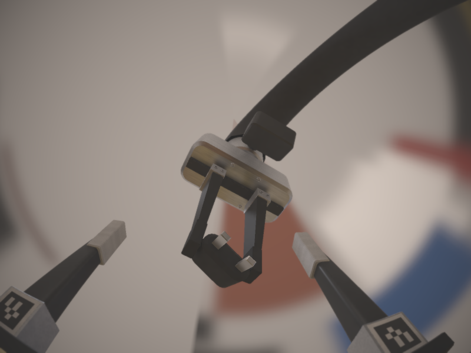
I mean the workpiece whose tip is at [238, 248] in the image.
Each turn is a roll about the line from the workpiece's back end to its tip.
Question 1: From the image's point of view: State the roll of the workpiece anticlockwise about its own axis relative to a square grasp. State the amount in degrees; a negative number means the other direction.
-22
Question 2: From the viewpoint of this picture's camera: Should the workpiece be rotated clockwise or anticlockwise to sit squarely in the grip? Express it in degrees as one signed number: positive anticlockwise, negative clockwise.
22
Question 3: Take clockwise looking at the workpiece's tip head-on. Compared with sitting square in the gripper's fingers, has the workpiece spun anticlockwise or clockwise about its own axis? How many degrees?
Clockwise, 22°
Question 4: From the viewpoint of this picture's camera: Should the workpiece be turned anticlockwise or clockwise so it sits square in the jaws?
Anticlockwise
